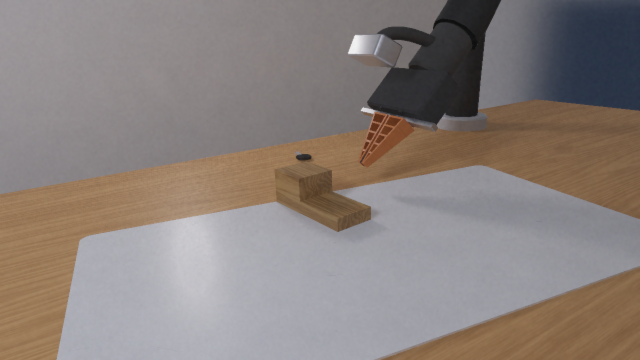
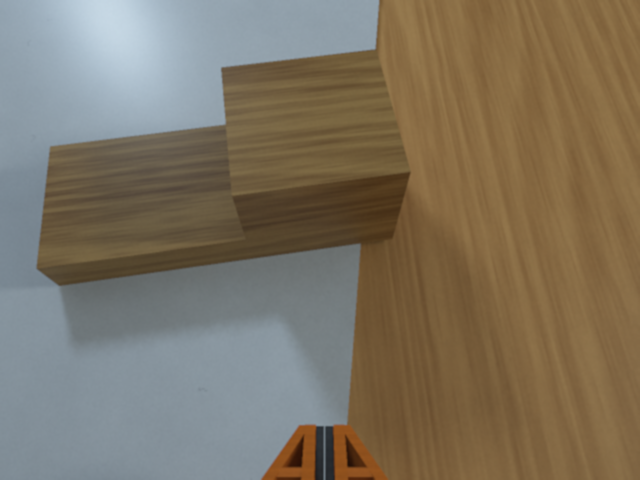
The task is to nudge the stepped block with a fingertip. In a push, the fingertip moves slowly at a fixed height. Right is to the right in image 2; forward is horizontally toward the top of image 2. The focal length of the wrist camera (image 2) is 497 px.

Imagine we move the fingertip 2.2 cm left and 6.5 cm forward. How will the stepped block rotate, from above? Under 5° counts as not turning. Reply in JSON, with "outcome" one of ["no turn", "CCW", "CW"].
{"outcome": "CW"}

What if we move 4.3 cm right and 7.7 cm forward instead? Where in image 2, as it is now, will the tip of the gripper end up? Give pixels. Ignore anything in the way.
(483, 134)

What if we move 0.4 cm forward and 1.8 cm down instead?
(324, 432)

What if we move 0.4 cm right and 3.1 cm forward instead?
(343, 295)

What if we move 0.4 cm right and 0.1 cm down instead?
(346, 442)
